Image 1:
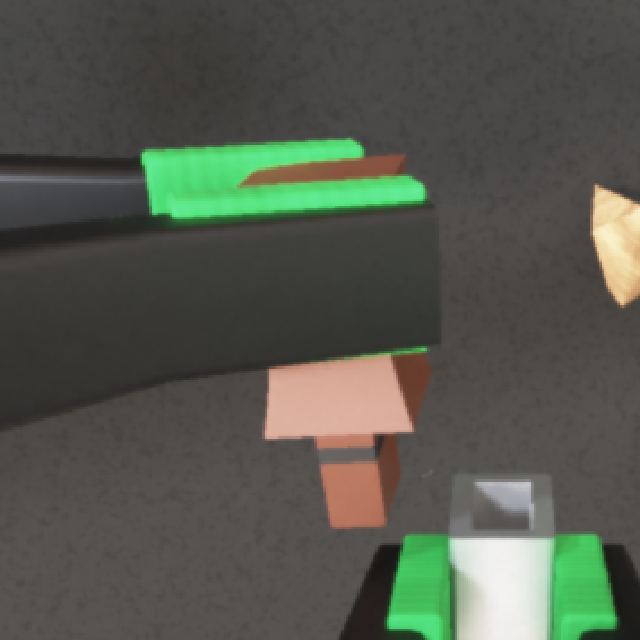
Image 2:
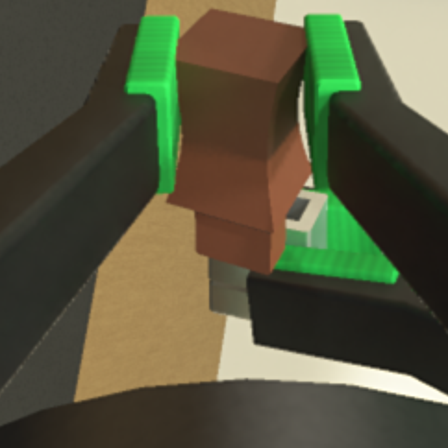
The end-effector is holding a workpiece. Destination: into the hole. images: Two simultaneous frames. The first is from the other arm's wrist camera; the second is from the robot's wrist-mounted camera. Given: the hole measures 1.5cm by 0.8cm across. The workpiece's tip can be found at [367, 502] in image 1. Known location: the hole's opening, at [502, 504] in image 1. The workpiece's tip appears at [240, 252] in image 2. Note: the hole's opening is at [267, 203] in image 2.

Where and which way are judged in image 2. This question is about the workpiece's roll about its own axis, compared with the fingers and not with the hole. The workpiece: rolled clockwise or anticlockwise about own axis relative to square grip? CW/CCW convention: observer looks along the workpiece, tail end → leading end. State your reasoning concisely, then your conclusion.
Across its leading end, its midline runs from [206, 242] to [275, 263]
Square in the fingers, that would run from [202, 252] to [278, 252]
So it's rolled about 24° clockwise
So: clockwise

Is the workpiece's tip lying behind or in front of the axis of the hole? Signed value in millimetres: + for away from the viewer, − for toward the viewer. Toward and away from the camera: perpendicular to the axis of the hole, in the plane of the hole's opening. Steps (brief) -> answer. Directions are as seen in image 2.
Image 2: leading end at [240, 252], hole at [267, 203]
Image 1: leading end at [367, 502], hole at [502, 504]
Let g be the gap along the axis, d the offset away from image 2's camera, and s the offset to the right in image 2
s ≈ -5.1 mm
In image 2 it looks -8.6 mm out along the axis: 0.84 g + 0.54 d + 0.01 s = -8.6
In image 1 it looks -17.8 mm across the axis (right is positive): 0.94 d + 0.33 s = -17.8
Solving: g = 0.8 mm, d = -17.1 mm
So: -17.1

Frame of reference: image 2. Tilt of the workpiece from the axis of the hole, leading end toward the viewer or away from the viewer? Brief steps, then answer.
Leading end at [240, 252]
30 mm back along its center line: [241, 108]
If it were straight, that would be at [238, 100]
The difference has a component of 7.8 px toward the viewer
At about 2.75 px/mm, that's 7.8 / 2.75 = 2.8 mm
Its tail end leans asin(2.8 / 30) = 5° that way, so its leading end points away from the viewer
So: away

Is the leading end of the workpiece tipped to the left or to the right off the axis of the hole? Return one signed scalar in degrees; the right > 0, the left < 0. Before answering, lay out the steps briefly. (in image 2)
Leading end at [240, 252]
30 mm back along its center line: [241, 108]
If it were straight, that would be at [238, 100]
The difference has a component of 3.6 px to the right
At about 6.11 px/mm, that's 3.6 / 6.11 = 0.6 mm
Its tail end leans asin(0.6 / 30) = 1° that way, so its leading end points to the left
So: -1
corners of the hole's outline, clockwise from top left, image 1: [473, 481], [530, 481], [533, 530], [470, 530]
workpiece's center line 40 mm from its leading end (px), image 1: [319, 198]
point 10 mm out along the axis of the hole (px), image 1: [502, 435]
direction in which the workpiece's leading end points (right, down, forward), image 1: [0.08, 0.86, 0.51]
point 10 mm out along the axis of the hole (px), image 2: [267, 158]
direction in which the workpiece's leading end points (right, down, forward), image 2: [0.00, 0.89, 0.45]
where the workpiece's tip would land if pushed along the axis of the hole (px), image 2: [240, 256]
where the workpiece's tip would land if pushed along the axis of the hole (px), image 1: [368, 507]
